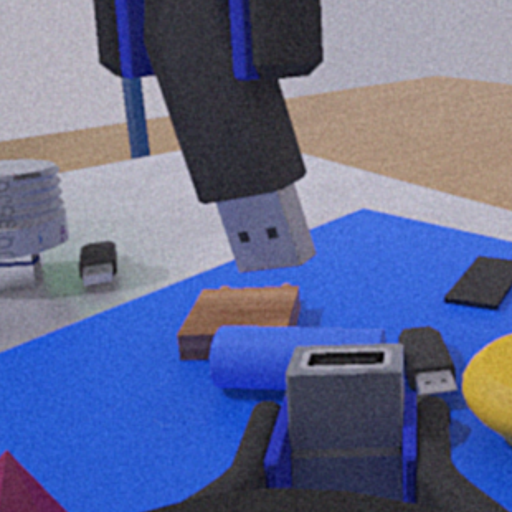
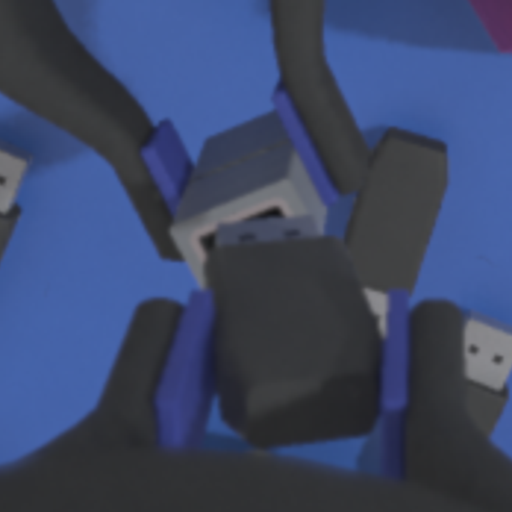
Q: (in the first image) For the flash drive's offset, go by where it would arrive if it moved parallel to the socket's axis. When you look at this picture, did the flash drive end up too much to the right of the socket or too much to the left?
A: left

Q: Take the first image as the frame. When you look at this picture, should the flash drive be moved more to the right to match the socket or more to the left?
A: right

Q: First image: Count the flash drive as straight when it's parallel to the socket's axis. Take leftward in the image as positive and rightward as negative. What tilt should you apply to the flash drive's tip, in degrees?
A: 14°

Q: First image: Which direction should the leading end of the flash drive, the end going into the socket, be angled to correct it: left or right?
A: left

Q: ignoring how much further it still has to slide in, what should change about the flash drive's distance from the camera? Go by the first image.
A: make it farther
